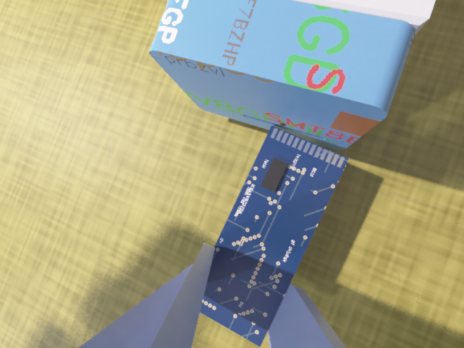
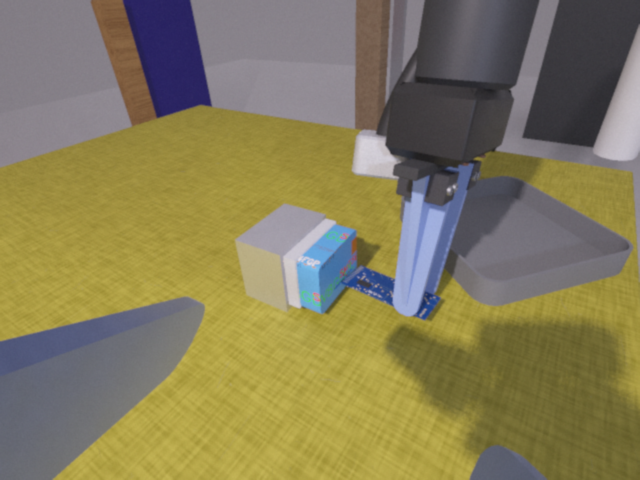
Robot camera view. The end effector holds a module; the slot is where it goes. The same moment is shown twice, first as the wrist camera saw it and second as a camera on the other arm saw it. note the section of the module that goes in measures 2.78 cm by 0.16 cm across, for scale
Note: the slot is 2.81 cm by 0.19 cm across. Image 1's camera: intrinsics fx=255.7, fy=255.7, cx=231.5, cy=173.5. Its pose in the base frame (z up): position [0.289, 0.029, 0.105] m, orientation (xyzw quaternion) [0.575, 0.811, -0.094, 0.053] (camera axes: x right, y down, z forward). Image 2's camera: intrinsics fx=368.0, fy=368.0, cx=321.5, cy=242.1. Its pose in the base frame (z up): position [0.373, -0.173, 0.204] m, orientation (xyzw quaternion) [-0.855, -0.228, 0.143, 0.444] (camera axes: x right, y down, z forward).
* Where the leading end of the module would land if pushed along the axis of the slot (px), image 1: (310, 136)
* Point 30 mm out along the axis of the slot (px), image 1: (253, 209)
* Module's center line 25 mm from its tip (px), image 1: (277, 208)
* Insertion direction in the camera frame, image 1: [0.33, -0.94, 0.02]
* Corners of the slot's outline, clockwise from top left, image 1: (243, 115), (324, 138), (323, 139), (244, 116)
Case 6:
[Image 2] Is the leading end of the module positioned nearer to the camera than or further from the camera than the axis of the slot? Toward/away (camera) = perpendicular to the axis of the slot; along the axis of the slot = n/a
Further
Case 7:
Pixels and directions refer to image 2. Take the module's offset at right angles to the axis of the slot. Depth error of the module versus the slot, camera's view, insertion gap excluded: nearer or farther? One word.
farther
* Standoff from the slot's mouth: 2 mm
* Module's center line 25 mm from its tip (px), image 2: (378, 285)
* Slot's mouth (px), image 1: (282, 127)
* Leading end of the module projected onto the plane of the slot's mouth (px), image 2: (349, 273)
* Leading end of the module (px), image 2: (351, 274)
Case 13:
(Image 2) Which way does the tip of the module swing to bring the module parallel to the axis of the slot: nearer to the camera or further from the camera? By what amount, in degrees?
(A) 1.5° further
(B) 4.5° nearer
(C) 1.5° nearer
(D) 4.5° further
B
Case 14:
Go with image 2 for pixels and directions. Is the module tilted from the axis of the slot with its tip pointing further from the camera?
Yes
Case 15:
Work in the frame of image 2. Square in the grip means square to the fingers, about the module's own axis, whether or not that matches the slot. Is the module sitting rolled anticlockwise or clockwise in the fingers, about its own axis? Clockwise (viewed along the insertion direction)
Anticlockwise
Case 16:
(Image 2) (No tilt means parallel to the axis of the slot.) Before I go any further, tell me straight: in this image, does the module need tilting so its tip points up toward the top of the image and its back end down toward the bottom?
No
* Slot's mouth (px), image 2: (343, 279)
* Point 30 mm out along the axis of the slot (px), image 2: (378, 291)
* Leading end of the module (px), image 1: (309, 141)
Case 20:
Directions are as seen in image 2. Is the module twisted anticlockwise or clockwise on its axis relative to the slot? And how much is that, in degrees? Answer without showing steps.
3.5° clockwise
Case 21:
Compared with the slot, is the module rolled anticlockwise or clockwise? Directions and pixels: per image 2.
Clockwise
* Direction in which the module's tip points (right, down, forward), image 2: [-0.80, -0.31, 0.52]
